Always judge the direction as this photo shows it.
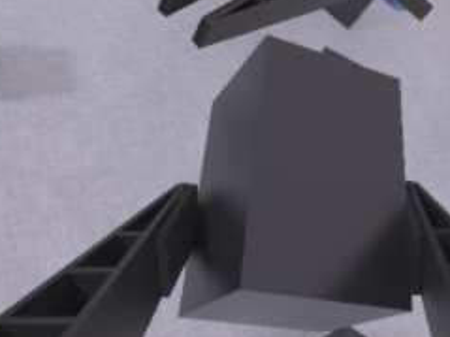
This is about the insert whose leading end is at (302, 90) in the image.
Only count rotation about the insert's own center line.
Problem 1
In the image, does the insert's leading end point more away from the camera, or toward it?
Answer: Away
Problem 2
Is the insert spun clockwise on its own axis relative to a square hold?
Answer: Yes
